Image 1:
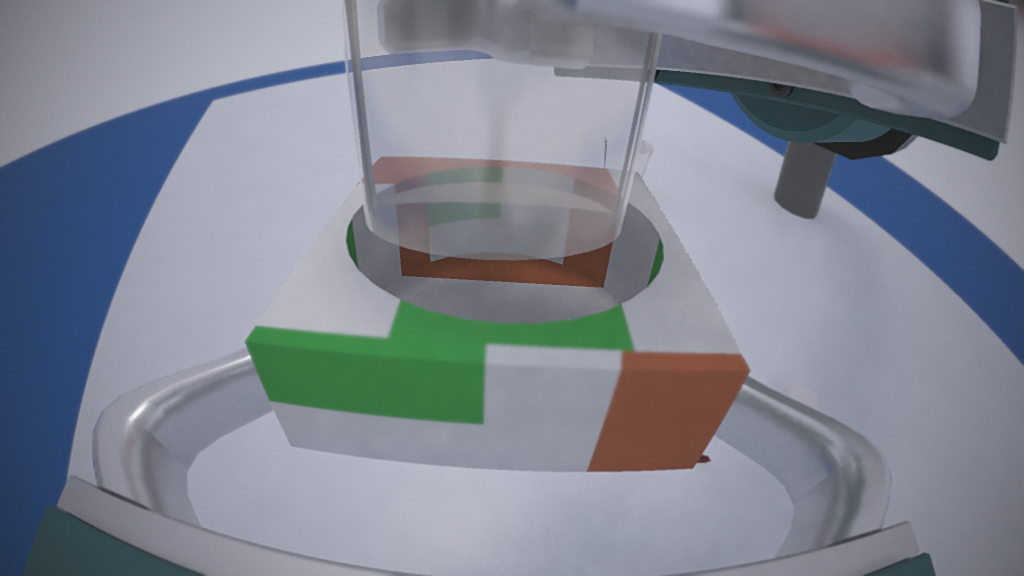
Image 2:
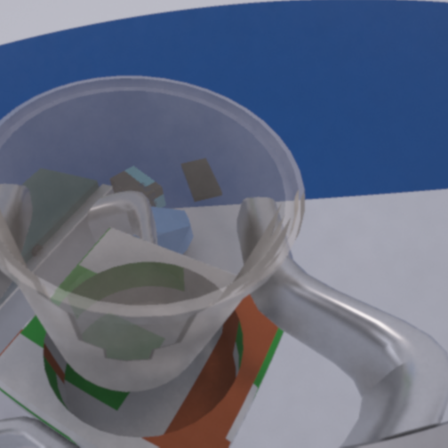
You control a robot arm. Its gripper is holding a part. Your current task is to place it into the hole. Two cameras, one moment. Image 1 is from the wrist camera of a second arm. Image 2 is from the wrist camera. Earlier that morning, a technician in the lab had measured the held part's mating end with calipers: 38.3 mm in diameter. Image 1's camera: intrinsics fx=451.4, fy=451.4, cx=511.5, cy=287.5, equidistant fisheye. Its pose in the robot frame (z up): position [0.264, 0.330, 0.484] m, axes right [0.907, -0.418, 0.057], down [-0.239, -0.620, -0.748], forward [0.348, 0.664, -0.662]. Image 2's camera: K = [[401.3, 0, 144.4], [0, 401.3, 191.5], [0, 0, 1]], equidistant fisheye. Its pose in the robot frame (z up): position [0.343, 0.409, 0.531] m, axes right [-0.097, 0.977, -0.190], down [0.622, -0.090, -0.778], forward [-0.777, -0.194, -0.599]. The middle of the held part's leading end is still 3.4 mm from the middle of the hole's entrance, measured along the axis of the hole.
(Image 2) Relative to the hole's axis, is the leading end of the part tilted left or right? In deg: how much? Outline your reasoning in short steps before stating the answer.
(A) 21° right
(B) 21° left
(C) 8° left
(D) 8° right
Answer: Leading end at [128, 320]
50 mm back along its center line: [137, 177]
If it were straight, that would be at [89, 162]
The difference has a component of 42.0 px right
At about 6.21 px/mm, that's 42.0 / 6.21 = 6.8 mm
Its back end leans asin(6.8 / 50) = 8° that way, so its leading end points left
Answer: C
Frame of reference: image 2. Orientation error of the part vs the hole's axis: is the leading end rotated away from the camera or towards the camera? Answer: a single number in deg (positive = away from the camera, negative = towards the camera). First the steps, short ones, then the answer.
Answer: If it were straight, the part would be seen about 32° from end-on
It's seen about 26° from end-on
Its back end leans 32 - 26 = 6° towards the camera, so its leading end points away from the camera
Answer: 6
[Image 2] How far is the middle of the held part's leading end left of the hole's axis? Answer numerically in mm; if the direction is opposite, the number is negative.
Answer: 1.9
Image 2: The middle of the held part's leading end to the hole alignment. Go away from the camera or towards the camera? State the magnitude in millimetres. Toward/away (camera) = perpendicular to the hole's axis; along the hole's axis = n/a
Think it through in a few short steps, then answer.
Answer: Image 2: leading end at [128, 320], hole at [141, 339]
Image 1: leading end at [494, 213], hole at [506, 221]
Let g be the gap along the axis, d the offset away from image 2's camera, and s the offset to the right in image 2
s ≈ -1.9 mm
In image 2 it looks 5.6 mm out along the axis: 0.48 g + 0.88 d + 0.02 s = 5.6
In image 1 it looks 1.1 mm out along the axis: 0.89 g - 0.31 d + 0.32 s = 1.1
Solving: g = 3.5 mm, d = 4.5 mm
Answer: Towards, 4.5 mm
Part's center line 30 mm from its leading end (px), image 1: [502, 12]
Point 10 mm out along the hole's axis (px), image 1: [510, 163]
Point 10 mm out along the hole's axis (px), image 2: [136, 320]
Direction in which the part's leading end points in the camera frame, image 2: [-0.06, 0.70, 0.71]
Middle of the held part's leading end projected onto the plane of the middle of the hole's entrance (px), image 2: [130, 326]
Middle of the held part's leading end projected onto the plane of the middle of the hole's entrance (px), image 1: [493, 233]
